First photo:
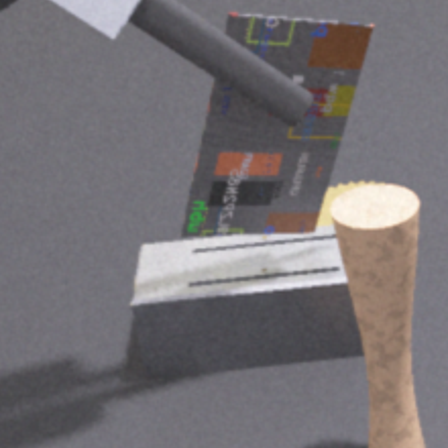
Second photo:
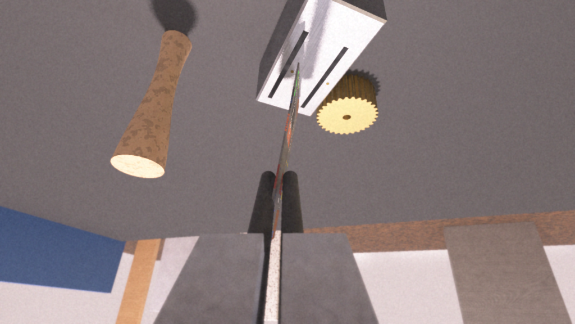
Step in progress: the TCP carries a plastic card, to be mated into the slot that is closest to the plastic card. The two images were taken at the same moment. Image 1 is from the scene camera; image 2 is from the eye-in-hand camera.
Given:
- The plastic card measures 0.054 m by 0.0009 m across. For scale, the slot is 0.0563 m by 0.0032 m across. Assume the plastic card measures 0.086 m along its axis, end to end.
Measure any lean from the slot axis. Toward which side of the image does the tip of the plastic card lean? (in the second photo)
Right
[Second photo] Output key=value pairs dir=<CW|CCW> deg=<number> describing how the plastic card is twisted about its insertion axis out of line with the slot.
dir=CCW deg=23
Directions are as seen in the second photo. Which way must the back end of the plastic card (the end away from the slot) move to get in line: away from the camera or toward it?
Toward it
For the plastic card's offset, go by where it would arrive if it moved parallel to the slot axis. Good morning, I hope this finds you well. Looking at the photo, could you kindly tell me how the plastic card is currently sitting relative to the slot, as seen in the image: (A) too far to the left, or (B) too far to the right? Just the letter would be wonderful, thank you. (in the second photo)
B
